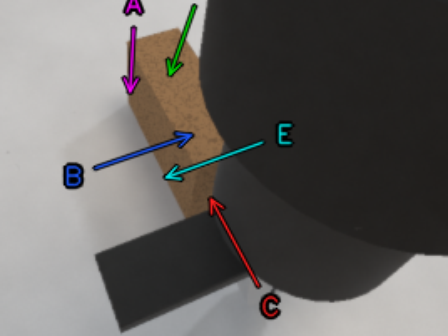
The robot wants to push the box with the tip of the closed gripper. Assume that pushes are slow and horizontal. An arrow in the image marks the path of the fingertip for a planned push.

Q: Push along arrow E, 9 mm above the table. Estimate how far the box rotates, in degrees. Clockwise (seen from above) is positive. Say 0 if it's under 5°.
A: 55
